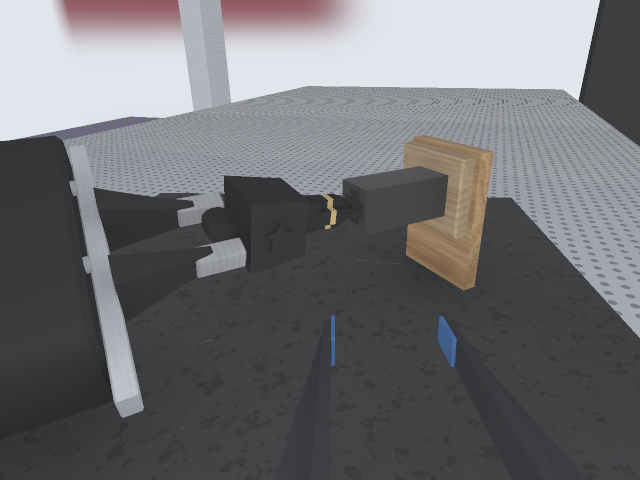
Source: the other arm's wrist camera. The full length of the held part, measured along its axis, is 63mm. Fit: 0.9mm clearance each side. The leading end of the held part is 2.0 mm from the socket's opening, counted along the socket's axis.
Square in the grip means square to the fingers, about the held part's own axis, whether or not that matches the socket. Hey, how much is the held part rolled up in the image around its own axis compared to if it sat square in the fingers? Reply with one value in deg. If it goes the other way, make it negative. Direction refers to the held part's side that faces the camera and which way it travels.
+20
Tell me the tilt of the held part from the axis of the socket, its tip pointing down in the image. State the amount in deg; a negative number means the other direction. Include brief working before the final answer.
Tip at x=350, y=208
50 mm back along its center line: x=239, y=222
If it were straight, that would be at x=239, y=231
The difference has a component of 7.9 px up in the image
At about 2.6 px/mm, that's 7.9 / 2.6 = 3.0 mm
Its tail end leans asin(3.0 / 50) = 3° that way, so its tip points down in the image
Answer: +3
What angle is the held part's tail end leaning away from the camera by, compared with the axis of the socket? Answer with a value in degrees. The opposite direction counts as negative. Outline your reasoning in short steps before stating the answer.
Tip at x=350, y=208
50 mm back along its center line: x=239, y=222
If it were straight, that would be at x=239, y=231
The difference has a component of 1.5 px toward the camera
At about 0.65 px/mm, that's 1.5 / 0.65 = 2.3 mm
Its tail end leans asin(2.3 / 50) = 3° that way, so its tip points away from the camera
Answer: -3
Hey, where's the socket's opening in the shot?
x=353, y=206
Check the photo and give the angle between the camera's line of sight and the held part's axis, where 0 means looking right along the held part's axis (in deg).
58 degrees
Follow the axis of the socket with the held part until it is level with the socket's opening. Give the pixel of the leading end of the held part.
x=353, y=207
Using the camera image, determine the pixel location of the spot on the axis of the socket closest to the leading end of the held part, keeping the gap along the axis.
x=350, y=207
